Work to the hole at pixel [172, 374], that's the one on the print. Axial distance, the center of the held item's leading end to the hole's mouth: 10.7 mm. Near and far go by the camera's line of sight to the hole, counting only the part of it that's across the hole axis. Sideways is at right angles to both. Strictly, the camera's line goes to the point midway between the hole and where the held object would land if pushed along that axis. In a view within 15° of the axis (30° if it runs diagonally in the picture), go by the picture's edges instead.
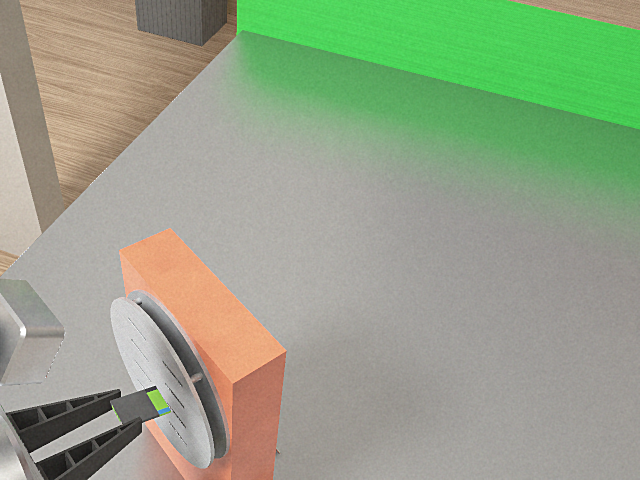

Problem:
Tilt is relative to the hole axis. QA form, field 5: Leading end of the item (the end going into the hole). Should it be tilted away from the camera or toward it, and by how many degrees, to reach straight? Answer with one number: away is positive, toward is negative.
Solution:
-6°
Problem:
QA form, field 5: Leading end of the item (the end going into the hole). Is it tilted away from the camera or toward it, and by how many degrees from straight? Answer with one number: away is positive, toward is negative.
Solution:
6°
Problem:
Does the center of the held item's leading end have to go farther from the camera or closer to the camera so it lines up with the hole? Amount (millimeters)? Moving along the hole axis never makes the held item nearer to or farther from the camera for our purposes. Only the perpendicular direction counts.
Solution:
Can't tell exactly from this view: somewhere between 16.0 mm closer and 5.0 mm closer. I'd look again from closer, or from another side.
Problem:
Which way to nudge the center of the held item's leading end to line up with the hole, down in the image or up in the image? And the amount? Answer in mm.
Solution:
11.2 mm up
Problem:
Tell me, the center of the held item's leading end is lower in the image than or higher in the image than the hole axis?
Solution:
lower
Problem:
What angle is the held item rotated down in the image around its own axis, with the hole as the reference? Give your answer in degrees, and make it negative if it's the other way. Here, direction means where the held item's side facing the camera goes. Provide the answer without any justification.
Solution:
-4
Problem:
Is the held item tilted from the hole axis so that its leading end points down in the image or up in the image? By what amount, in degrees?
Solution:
11° down
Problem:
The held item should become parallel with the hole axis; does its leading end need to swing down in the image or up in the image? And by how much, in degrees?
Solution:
11° up
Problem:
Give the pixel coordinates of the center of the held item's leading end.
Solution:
(163, 398)
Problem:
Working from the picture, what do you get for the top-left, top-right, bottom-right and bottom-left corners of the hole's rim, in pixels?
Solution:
(162, 360), (182, 385), (182, 387), (162, 362)
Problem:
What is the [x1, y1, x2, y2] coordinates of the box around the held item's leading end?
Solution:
[155, 385, 171, 412]
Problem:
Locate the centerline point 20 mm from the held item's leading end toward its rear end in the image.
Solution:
(134, 408)
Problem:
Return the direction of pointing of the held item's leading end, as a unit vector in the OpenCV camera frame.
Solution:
[0.79, -0.18, 0.58]
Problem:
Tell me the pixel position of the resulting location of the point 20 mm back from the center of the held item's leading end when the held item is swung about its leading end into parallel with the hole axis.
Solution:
(136, 414)
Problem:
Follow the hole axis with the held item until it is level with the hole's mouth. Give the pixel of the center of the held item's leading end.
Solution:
(177, 390)
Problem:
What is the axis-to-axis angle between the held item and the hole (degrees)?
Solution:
13
